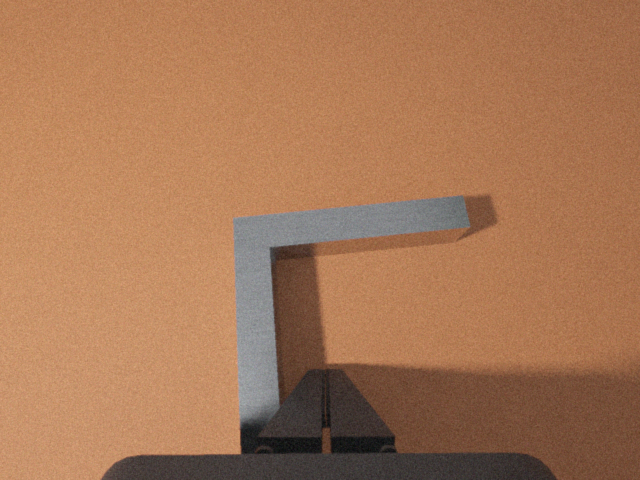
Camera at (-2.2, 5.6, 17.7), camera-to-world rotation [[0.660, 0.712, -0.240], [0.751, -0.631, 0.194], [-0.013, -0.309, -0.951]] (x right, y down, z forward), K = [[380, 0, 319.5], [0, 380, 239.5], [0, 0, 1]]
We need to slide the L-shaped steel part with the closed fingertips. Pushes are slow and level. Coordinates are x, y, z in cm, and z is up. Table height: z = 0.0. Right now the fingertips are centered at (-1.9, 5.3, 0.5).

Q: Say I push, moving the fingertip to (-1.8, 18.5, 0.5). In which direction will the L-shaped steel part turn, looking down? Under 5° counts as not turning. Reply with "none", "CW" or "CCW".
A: none
